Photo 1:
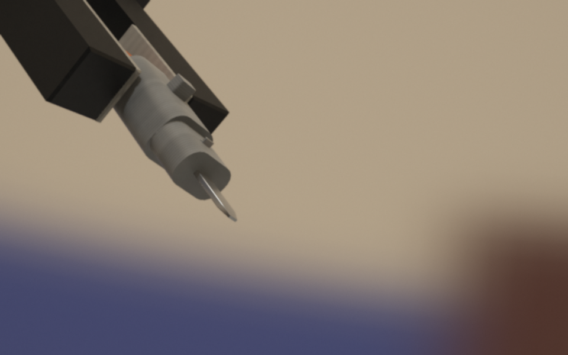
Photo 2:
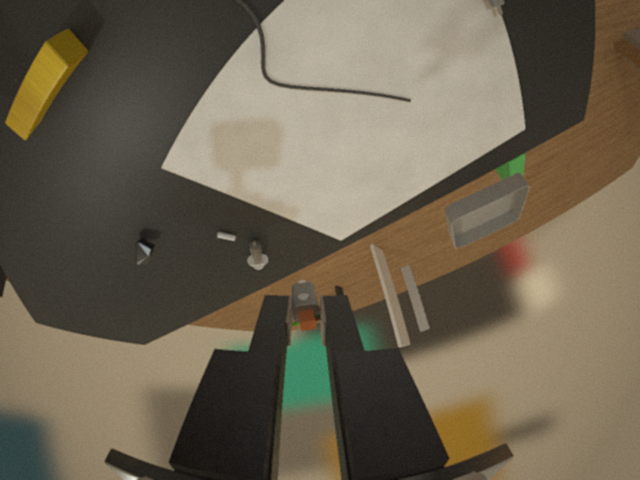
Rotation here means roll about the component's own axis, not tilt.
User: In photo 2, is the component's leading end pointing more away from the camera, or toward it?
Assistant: away

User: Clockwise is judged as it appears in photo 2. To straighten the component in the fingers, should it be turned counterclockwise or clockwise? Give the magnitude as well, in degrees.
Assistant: clockwise, 8.9°

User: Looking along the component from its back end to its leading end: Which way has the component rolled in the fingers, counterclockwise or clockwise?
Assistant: counterclockwise

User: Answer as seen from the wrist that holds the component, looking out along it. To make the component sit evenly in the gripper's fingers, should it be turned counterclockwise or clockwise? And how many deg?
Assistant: clockwise, 8.9°
